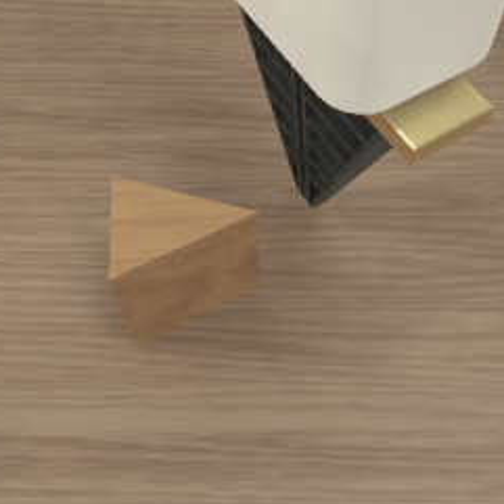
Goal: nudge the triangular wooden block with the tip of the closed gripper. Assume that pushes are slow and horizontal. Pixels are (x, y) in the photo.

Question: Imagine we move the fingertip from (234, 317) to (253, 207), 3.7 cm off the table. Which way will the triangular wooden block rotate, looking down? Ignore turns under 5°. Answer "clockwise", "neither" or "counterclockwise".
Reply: counterclockwise
